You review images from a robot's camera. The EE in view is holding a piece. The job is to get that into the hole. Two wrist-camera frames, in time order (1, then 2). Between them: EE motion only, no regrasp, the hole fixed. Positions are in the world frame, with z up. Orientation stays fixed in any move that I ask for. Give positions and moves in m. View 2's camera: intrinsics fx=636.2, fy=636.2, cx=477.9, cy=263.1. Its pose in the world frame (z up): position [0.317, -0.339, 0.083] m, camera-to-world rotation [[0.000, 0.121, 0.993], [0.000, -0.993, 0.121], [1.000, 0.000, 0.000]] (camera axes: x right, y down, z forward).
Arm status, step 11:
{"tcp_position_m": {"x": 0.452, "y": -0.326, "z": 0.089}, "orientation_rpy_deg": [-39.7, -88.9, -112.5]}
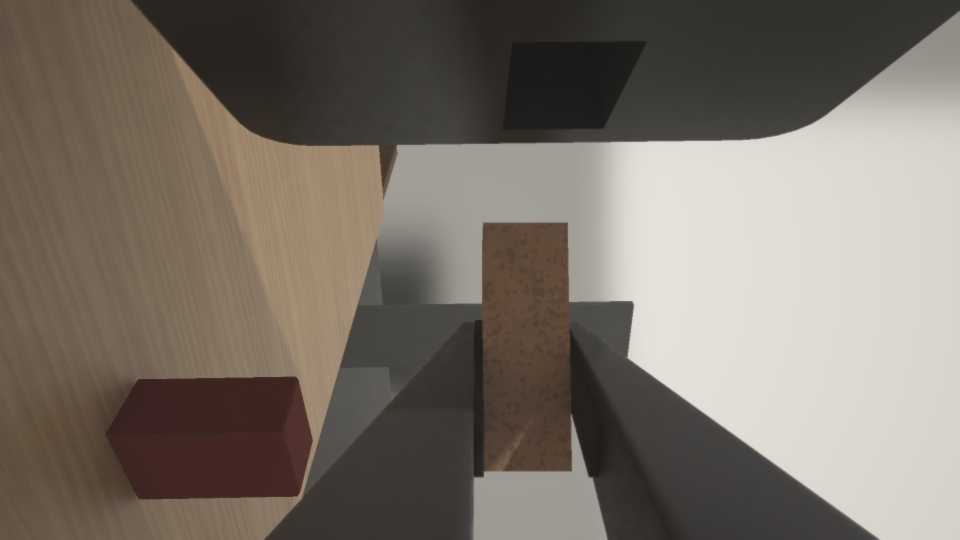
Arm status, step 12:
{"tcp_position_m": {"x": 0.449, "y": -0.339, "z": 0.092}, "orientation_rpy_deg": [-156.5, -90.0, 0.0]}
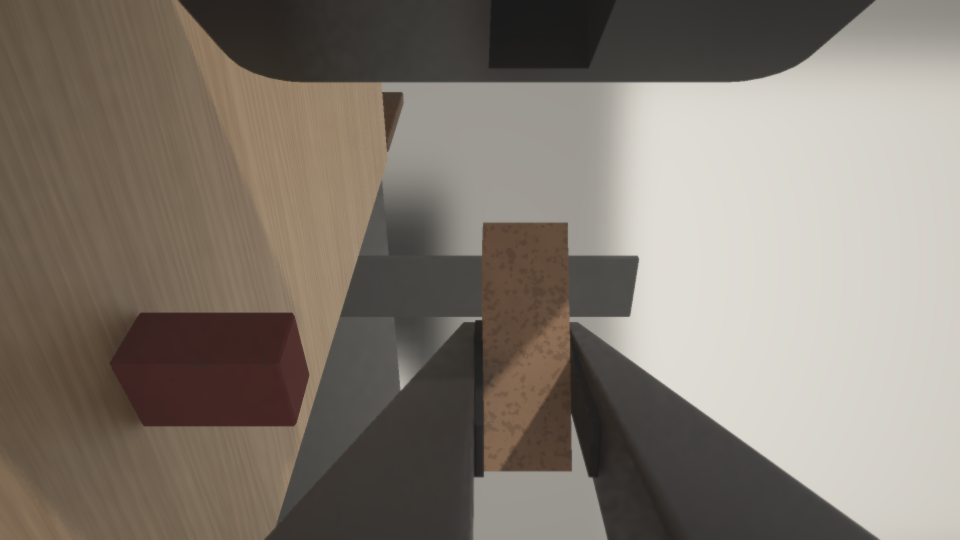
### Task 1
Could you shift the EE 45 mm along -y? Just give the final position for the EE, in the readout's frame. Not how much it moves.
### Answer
{"x": 0.449, "y": -0.384, "z": 0.092}
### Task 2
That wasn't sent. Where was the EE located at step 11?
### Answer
{"x": 0.452, "y": -0.326, "z": 0.089}
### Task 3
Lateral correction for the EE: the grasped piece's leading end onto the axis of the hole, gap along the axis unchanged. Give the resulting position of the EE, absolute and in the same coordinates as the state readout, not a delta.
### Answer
{"x": 0.406, "y": -0.339, "z": 0.093}
